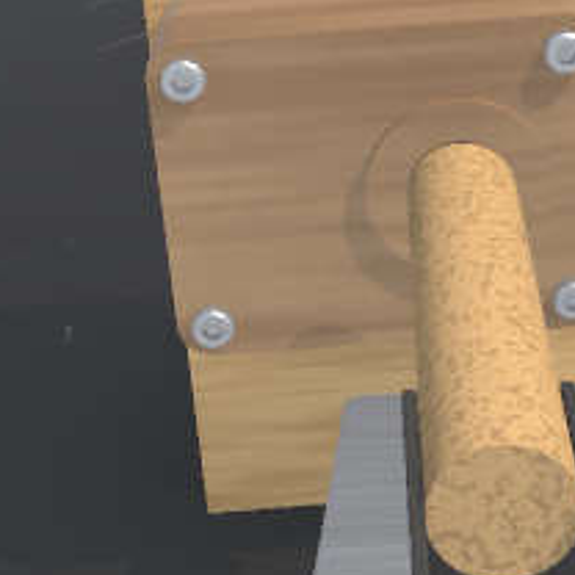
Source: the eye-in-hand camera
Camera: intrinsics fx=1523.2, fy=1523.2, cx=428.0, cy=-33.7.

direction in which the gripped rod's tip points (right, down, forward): [-0.04, -0.29, 0.96]

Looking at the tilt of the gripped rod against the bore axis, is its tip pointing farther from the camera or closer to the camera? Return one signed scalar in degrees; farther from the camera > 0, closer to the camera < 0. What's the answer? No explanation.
2

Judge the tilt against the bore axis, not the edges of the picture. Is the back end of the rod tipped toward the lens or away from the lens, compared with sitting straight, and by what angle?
Toward the lens, 2°
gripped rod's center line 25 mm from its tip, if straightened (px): (475, 283)
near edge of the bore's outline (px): (453, 142)
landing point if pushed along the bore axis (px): (458, 168)

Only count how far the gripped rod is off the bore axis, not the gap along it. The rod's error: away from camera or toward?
Toward the camera.

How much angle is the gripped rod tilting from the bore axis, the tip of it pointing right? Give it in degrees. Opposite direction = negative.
1

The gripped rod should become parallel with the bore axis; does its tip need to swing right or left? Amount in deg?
1 degree left
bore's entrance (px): (460, 189)
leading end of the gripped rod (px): (461, 193)
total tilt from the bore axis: 2 degrees
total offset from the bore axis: 3.5 mm
